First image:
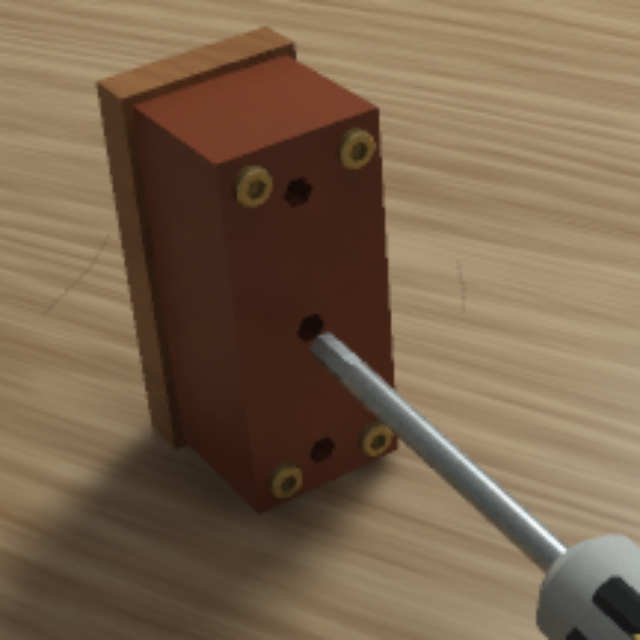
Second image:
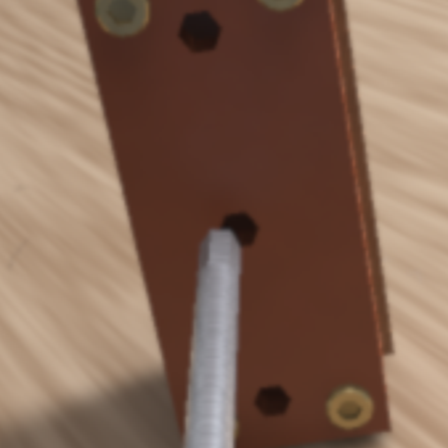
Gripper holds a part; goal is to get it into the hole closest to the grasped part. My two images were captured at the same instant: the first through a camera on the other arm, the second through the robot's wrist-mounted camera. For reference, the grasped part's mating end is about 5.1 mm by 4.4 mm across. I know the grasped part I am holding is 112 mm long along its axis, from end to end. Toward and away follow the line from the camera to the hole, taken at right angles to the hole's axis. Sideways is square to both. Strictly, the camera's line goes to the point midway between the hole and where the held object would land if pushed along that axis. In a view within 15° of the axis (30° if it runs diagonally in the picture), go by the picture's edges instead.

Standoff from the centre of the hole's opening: 6.5 mm
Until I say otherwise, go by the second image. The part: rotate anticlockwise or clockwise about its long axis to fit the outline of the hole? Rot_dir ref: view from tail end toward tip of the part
Anticlockwise
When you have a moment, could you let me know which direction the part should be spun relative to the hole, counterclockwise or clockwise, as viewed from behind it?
Counterclockwise
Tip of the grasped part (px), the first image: (321, 344)
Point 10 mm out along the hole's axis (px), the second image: (236, 260)
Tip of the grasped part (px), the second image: (220, 245)
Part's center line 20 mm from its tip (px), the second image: (215, 321)
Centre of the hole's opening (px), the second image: (238, 230)
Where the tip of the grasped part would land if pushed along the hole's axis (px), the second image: (222, 226)
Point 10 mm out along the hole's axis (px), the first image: (343, 354)
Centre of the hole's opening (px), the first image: (310, 328)
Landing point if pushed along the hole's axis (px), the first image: (300, 327)
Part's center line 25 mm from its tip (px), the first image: (409, 425)
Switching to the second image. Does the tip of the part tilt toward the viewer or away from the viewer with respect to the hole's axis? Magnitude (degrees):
Toward, 4°
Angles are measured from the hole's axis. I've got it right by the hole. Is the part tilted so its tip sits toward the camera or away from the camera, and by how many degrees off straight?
Tip toward the camera, 4°
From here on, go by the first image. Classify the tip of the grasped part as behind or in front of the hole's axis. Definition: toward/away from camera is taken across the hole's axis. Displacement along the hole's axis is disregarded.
In front
